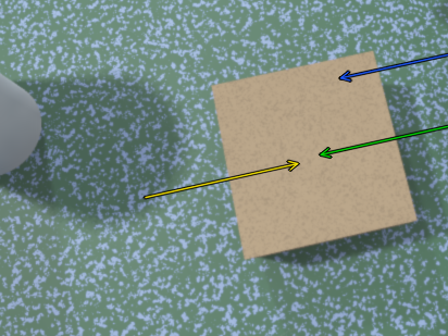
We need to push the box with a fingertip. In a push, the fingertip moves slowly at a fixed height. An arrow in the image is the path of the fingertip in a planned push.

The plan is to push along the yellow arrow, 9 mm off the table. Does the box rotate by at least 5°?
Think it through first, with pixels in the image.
The push goes from [145, 197] to [297, 163].
In the image, it goes mostly right.
The center of mass is at [313, 159].
The push's line passes through the center of mass.
Pushing right, through the center of mass, slides it with almost no turn.
Answer: No
